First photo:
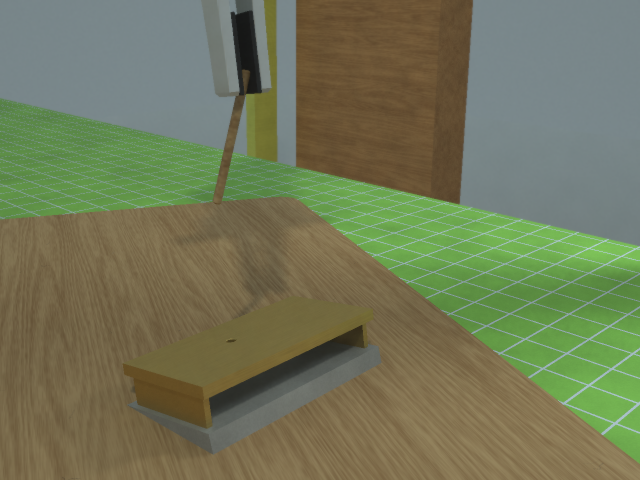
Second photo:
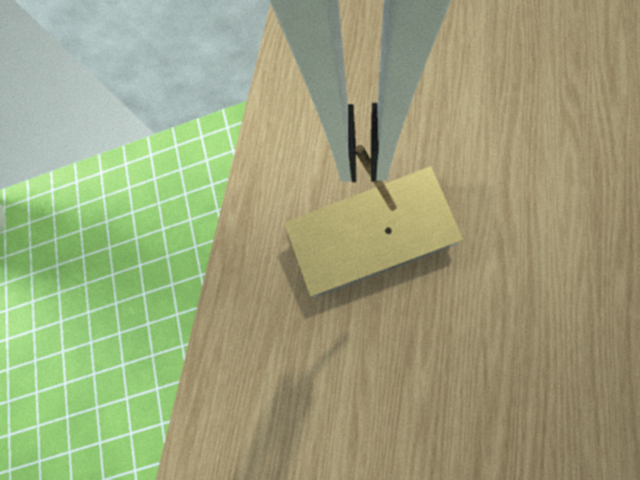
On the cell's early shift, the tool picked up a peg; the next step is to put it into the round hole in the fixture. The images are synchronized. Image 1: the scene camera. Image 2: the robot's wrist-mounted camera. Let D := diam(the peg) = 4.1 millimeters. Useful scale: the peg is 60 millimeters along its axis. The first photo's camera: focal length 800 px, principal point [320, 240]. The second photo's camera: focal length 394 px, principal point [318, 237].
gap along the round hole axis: 64 mm
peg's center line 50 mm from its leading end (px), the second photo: [365, 160]
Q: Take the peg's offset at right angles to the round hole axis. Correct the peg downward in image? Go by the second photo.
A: Yes
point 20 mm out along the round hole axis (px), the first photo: [225, 298]
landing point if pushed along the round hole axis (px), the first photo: [234, 340]
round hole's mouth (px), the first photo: [231, 340]
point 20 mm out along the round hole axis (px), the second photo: [390, 225]
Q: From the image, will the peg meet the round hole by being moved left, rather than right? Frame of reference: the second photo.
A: No
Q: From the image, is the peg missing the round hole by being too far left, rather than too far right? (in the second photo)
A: Yes
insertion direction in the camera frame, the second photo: [0.12, 0.15, 0.98]
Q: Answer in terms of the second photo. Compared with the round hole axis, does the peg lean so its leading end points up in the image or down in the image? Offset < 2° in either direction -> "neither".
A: down
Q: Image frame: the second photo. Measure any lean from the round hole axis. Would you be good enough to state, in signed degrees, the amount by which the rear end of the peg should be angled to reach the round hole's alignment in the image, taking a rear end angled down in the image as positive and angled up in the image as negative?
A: +11°
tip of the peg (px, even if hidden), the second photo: [393, 207]
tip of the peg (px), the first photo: [216, 203]
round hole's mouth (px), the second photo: [388, 230]
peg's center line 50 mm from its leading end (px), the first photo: [241, 92]
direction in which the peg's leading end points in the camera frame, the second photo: [0.39, 0.33, 0.86]
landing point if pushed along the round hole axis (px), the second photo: [386, 228]
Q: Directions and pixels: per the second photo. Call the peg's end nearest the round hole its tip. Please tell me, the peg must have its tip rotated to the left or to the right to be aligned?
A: To the left.
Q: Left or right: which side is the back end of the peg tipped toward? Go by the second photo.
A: Left
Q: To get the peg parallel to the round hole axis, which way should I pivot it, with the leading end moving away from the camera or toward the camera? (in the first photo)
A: toward
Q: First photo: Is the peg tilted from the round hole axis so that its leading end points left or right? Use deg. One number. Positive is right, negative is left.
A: -19
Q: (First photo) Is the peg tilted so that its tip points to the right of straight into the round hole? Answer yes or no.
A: no
